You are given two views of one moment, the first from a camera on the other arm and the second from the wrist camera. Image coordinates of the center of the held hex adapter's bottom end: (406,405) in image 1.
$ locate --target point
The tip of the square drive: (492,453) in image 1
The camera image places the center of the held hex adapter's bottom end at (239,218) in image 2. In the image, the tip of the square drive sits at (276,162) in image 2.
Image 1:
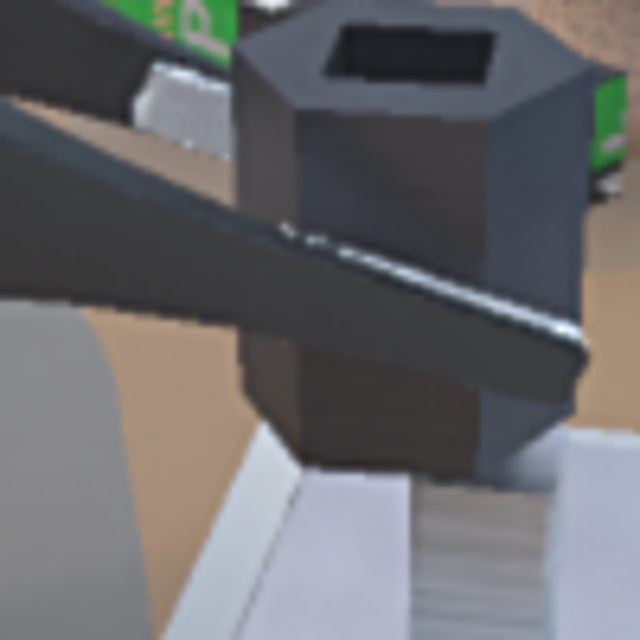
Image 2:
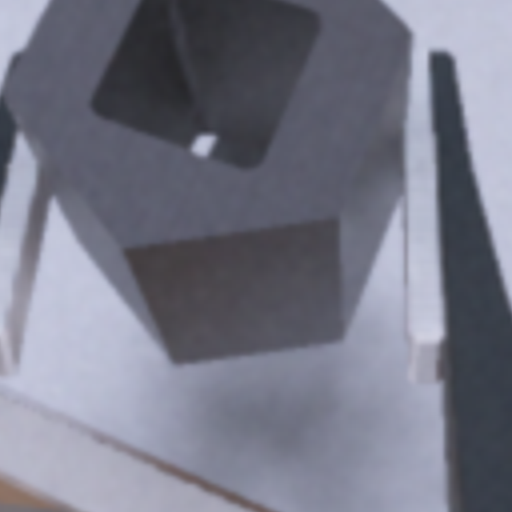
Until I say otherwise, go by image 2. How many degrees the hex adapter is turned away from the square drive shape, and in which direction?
3.0° counterclockwise
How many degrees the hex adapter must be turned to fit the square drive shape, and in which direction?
3.0° clockwise
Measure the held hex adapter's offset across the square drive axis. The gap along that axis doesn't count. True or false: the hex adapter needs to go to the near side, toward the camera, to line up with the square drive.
False
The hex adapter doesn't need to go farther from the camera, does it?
Yes, it does.
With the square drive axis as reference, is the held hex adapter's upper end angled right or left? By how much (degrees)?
0.3° left
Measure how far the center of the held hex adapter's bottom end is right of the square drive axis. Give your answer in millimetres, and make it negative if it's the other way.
-4.2
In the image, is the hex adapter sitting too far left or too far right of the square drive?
Left
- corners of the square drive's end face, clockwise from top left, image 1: (432,412), (571,425), (555,497), (408,482)
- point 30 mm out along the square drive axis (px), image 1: (504,134)
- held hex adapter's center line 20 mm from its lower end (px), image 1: (409,193)
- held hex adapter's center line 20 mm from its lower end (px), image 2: (220,130)
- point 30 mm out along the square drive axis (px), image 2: (259,14)
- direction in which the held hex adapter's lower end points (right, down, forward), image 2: [0.01, 0.48, 0.88]
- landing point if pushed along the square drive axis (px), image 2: (242,233)
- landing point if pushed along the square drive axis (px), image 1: (405,445)
